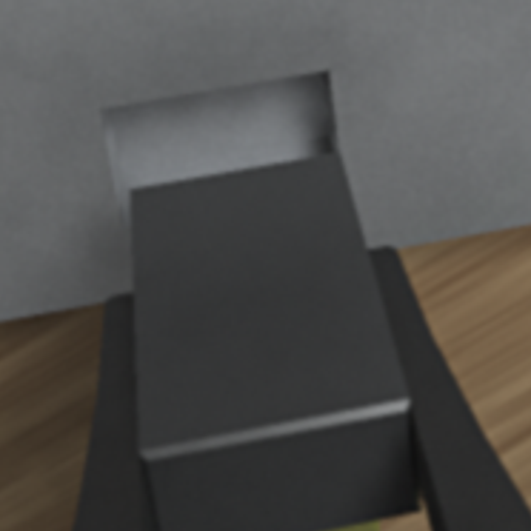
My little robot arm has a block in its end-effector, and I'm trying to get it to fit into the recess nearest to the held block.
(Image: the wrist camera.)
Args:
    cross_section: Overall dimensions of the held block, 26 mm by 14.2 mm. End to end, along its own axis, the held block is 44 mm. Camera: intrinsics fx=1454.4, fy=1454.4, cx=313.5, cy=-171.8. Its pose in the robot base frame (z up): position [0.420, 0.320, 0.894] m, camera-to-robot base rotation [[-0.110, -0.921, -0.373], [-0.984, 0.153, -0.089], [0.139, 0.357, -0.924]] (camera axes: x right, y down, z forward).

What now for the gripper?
It's lined up and straight, so guide it straight in.
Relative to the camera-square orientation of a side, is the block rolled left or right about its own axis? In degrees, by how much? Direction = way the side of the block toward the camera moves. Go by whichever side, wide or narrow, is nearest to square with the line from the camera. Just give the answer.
0 degrees
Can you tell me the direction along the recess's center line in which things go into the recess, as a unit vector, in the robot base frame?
[0.00, 0.00, -1.00]
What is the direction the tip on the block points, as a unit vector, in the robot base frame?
[-0.01, 0.00, -1.00]
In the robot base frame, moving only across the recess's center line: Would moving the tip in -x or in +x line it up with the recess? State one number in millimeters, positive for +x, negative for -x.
-1
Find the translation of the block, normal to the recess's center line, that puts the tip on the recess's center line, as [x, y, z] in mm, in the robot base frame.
[-1.2, 1.0, 0.0]
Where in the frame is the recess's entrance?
(224,149)
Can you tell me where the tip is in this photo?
(242,215)
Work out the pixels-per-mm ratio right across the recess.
7.4
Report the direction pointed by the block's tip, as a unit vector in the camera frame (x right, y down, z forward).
[-0.14, -0.35, 0.93]
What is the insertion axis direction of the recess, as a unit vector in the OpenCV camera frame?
[-0.14, -0.36, 0.92]
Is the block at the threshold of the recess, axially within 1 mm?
No
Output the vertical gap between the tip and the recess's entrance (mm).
17
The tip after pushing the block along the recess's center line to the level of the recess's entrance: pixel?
(231,140)
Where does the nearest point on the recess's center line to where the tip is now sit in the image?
(236,225)
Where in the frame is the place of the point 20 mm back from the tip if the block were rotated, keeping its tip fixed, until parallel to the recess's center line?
(259,323)
